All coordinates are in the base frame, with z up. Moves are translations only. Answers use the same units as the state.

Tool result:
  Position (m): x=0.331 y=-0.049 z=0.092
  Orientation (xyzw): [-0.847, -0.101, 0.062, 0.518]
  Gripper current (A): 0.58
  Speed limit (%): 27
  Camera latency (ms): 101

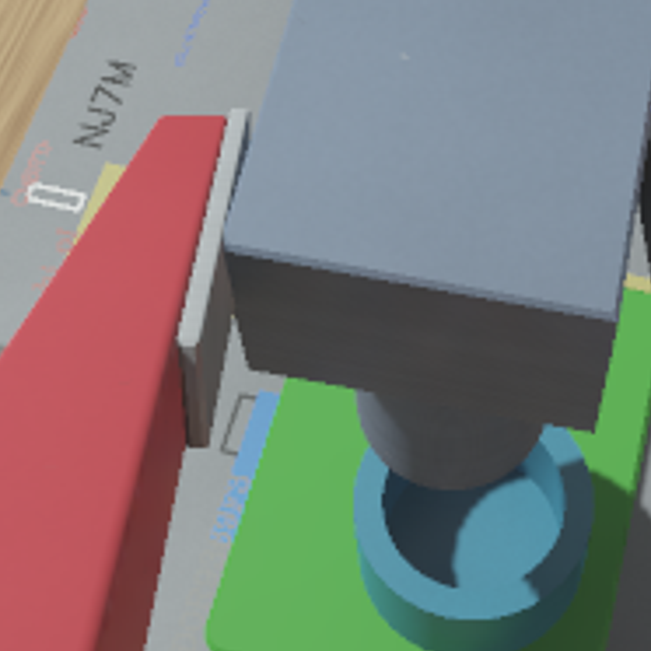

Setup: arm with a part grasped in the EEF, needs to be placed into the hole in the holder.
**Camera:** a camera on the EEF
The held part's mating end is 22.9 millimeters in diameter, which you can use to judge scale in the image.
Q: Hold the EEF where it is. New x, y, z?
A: x=0.331 y=-0.049 z=0.092
